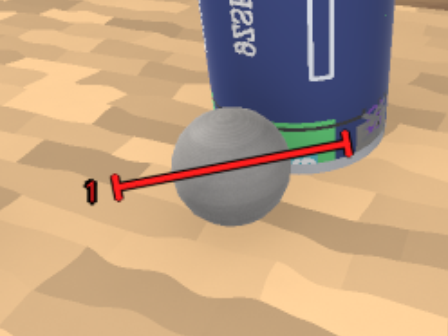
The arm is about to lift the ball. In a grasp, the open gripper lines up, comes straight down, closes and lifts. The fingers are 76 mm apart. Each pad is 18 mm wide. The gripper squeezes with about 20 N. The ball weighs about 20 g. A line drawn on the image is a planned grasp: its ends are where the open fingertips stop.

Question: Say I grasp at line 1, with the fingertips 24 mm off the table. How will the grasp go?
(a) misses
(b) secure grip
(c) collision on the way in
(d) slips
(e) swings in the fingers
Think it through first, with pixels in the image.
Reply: Open fingertips: (116, 187) and (346, 143)
Way in: clear.
The fingers overlap it by 16 mm from their tips.
Width at the pads: 38 mm
Once gripped, the pads press on it about 10° from head-on.
Weight: about 20 g
Center of mass: (231, 166), 5 mm horizontally from the middle of where it's gripped
The pads can hold that.
Answer: b
